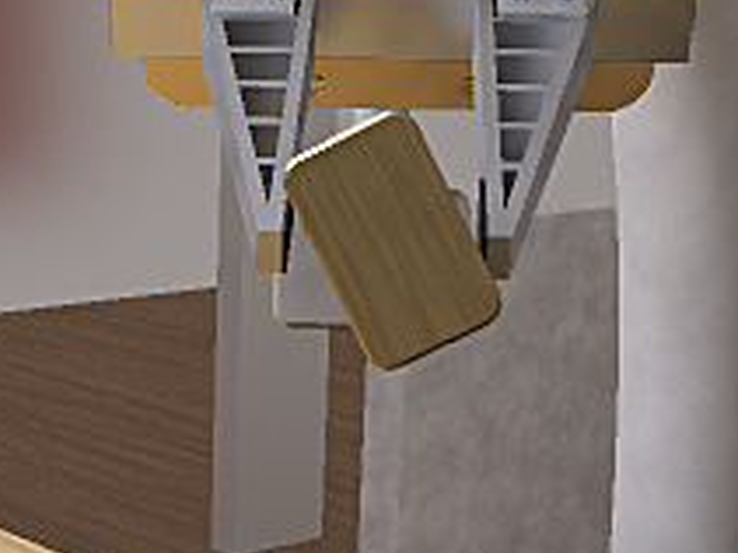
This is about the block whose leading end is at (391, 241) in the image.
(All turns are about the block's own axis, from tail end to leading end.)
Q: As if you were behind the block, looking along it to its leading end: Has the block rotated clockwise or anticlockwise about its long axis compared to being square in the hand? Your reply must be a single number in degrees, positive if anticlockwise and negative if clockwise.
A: -29
